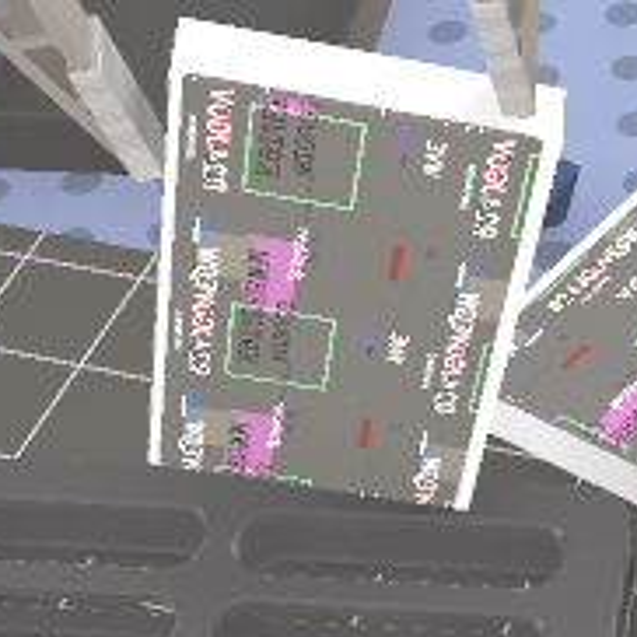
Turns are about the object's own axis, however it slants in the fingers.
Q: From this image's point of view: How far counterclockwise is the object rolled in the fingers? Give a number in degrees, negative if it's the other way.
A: -5
